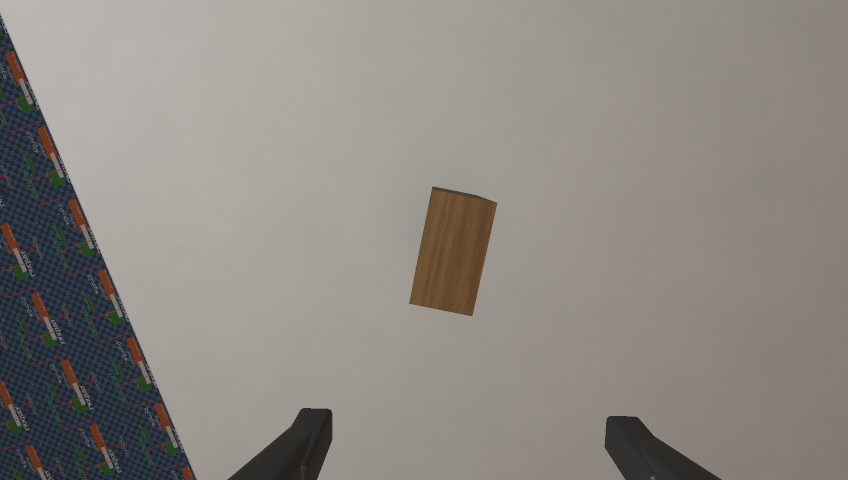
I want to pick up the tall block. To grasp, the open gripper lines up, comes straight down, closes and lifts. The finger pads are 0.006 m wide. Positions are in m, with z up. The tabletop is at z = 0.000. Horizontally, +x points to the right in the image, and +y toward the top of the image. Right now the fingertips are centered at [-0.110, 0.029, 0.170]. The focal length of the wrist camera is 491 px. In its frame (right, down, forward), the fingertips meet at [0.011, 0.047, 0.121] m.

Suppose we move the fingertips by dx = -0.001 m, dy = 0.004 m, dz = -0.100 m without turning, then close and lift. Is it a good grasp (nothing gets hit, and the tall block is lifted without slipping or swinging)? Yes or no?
No

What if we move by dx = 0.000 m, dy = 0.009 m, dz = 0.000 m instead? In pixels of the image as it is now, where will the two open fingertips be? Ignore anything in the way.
[332, 389] and [607, 396]

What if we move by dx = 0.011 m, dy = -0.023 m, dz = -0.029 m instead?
[387, 449] and [603, 455]
